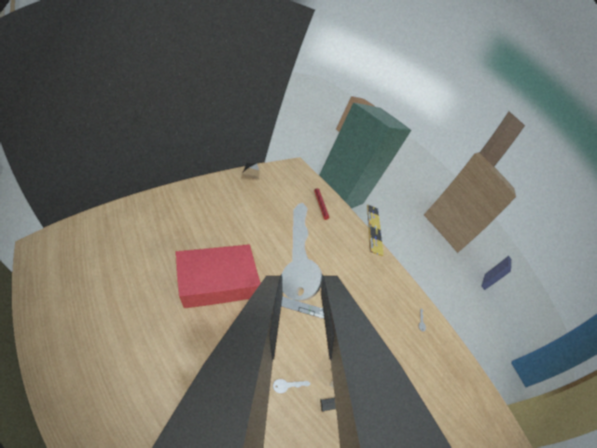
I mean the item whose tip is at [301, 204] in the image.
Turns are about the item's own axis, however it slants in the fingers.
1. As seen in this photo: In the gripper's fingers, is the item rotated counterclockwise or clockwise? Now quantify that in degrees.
22 degrees counterclockwise
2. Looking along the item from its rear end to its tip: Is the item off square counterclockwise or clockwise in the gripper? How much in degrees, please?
22 degrees counterclockwise
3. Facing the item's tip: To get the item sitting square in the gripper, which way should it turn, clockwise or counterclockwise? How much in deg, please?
22 degrees counterclockwise
